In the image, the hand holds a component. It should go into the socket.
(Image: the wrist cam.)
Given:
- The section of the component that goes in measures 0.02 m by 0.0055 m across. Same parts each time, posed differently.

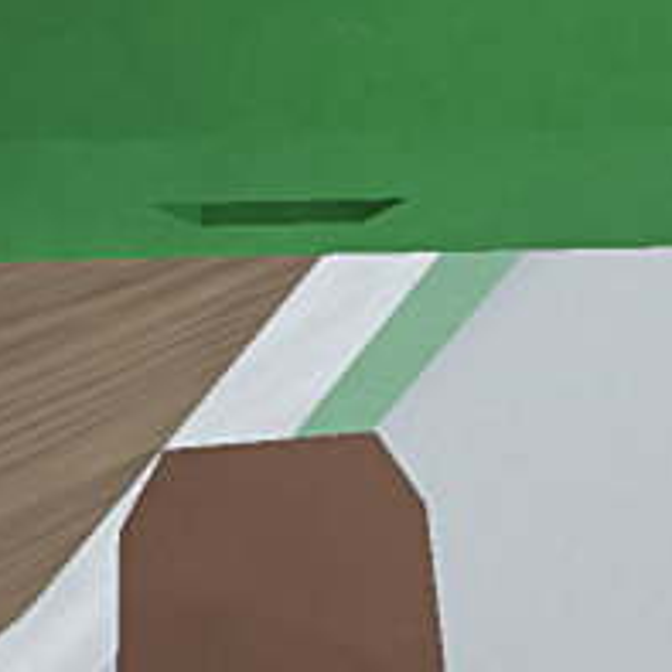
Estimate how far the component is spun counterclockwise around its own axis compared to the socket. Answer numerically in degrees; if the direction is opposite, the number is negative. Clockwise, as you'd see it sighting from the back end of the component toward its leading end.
0

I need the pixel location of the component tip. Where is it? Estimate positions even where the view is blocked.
[271, 444]

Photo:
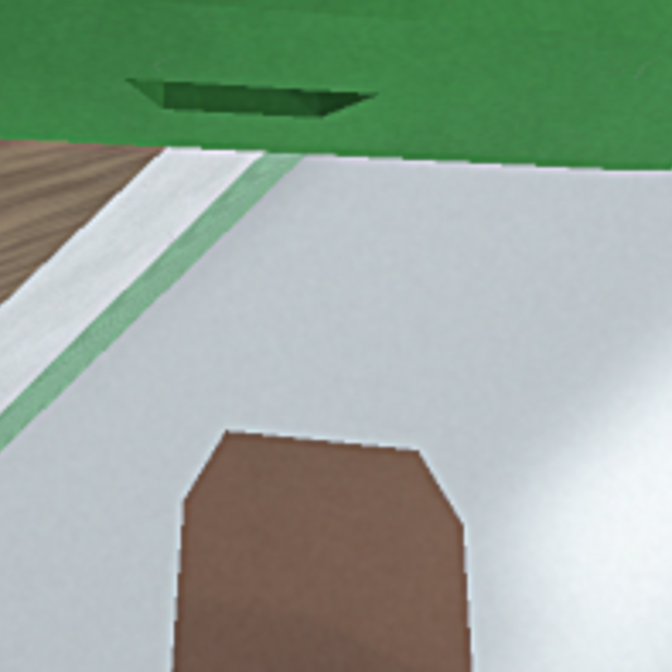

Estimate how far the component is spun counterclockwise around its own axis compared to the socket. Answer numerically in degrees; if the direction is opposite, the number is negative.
-7

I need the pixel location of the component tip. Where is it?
[314, 447]

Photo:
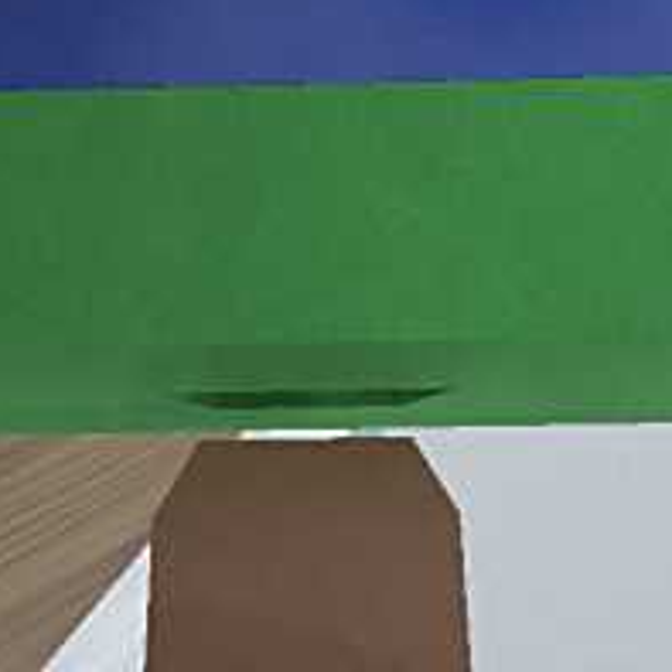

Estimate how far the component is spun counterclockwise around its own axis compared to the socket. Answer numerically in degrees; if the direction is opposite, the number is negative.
0

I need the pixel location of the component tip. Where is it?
[306, 442]

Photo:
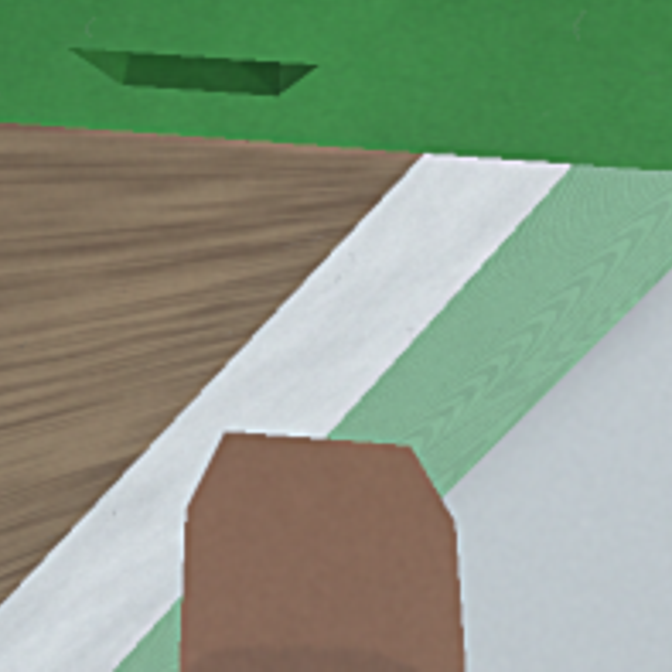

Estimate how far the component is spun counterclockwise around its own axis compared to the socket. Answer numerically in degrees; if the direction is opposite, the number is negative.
-30

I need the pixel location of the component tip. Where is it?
[307, 442]

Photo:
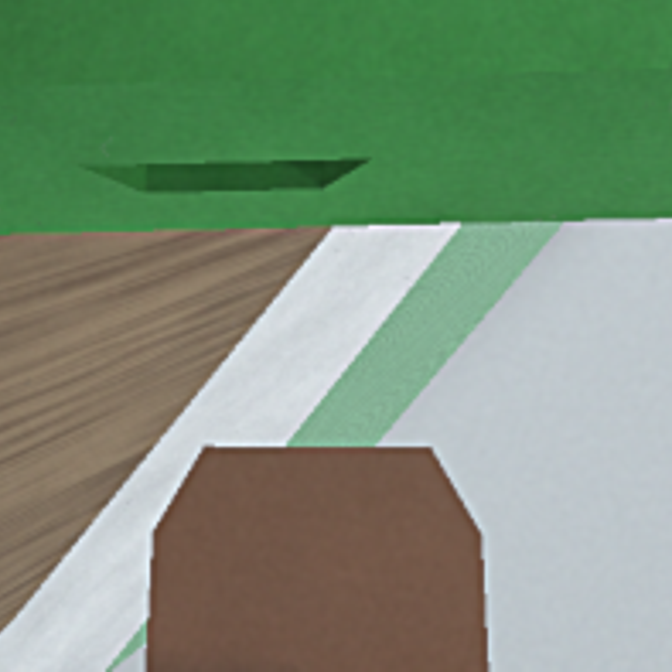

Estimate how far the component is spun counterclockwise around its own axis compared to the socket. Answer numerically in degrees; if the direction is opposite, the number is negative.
0

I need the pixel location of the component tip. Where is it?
[318, 446]

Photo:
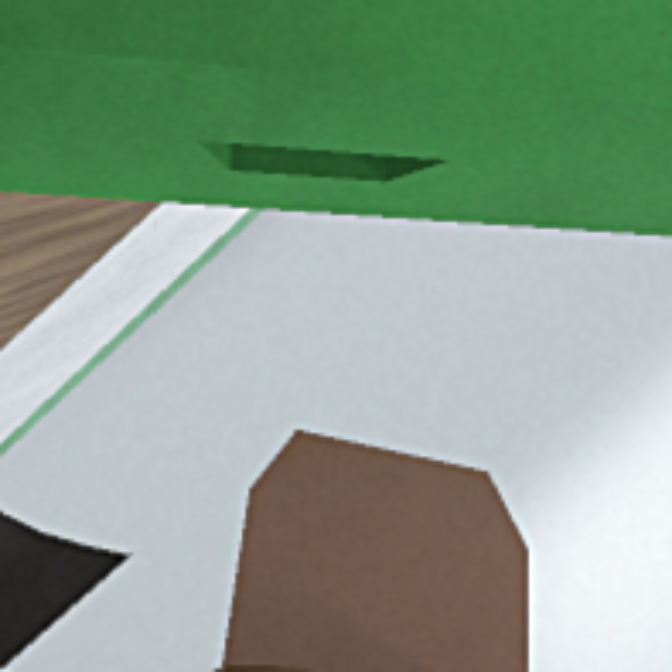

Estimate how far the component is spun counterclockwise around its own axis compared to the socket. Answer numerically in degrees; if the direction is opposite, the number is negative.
1

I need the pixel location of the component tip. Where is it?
[385, 458]

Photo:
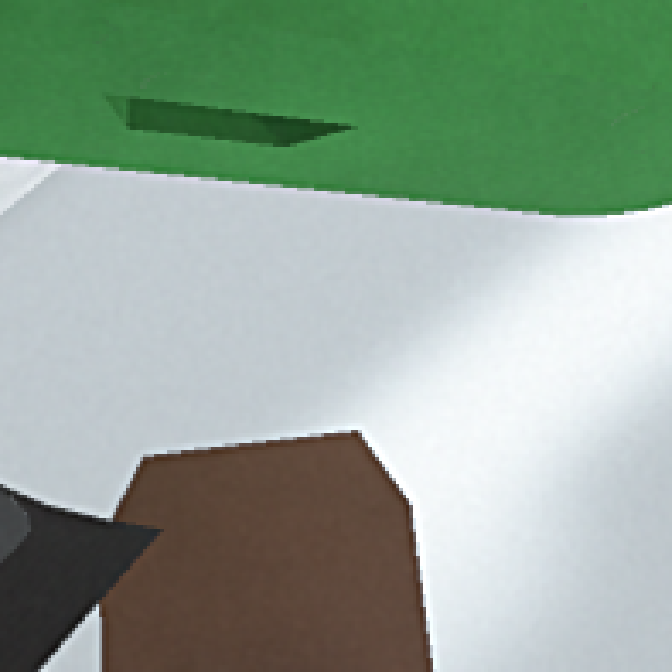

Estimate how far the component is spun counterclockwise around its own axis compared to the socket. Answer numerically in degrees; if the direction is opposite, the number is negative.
27

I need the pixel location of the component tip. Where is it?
[253, 446]

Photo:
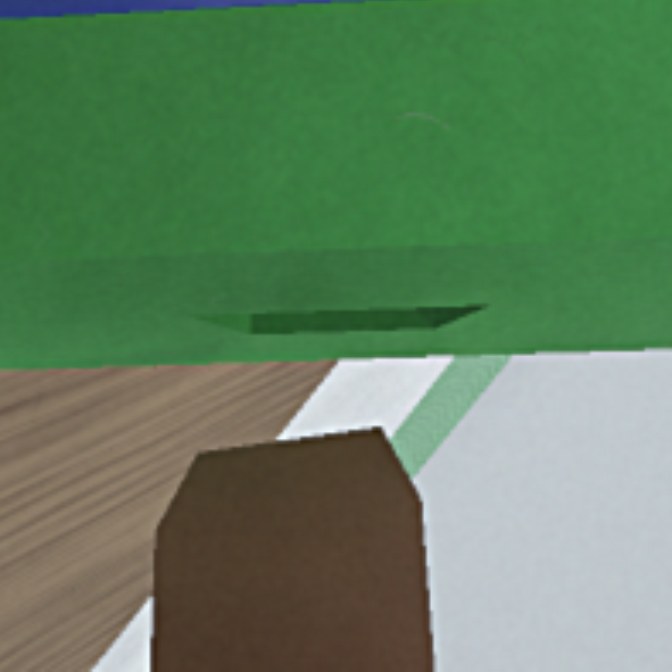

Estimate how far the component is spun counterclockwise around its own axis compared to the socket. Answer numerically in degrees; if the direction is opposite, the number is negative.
23

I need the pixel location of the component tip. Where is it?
[300, 444]
